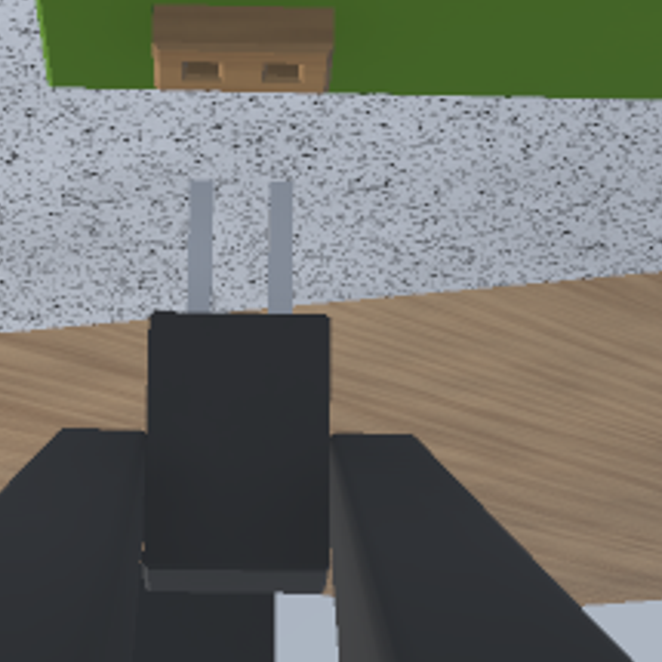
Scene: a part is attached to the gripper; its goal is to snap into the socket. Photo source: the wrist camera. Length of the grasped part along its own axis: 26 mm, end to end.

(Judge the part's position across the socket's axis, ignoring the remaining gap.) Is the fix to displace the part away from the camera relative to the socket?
No

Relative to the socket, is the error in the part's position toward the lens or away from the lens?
Away from the lens

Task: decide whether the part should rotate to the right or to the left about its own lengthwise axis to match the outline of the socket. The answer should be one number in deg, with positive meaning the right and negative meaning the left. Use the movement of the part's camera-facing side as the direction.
0

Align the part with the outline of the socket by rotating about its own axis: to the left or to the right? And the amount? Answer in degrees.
0°
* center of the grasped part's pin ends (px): (241, 186)
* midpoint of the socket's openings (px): (242, 72)
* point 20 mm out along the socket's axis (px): (238, 371)
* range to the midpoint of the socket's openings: 14.3 cm
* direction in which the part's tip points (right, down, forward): [0.01, -0.96, 0.29]
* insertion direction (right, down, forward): [0.01, -0.96, 0.29]
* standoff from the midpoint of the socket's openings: 5.8 mm
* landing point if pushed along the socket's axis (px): (242, 103)
